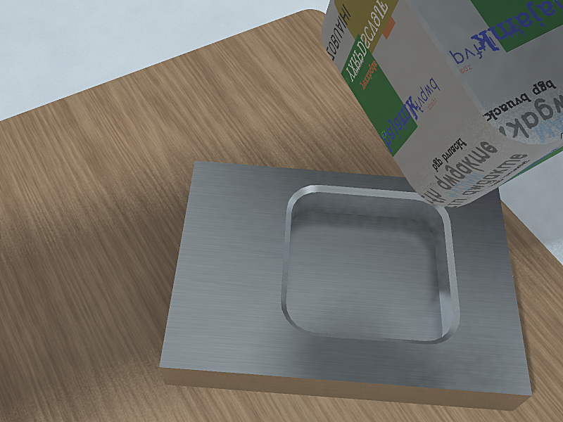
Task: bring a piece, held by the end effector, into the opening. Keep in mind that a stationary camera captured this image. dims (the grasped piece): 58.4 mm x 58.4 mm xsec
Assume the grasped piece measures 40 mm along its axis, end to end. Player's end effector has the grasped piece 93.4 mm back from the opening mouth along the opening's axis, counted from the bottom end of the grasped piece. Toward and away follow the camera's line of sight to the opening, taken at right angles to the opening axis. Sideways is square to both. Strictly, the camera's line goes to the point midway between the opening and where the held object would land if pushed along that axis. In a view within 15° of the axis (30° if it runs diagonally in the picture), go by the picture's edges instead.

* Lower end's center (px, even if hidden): (465, 68)
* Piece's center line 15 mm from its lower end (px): (491, 36)
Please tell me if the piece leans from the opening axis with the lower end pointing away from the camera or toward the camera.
Away
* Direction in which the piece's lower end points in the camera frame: [-0.12, 0.28, 0.95]
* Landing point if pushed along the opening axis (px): (391, 254)
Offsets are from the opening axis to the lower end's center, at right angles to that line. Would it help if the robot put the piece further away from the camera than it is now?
No
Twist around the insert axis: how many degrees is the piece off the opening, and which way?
34°, counterclockwise
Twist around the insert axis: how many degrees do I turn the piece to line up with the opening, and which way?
34°, clockwise
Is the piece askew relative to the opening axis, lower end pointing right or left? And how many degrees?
10° left
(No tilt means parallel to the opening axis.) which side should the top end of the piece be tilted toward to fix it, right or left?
left
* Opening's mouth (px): (369, 258)
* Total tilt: 18°
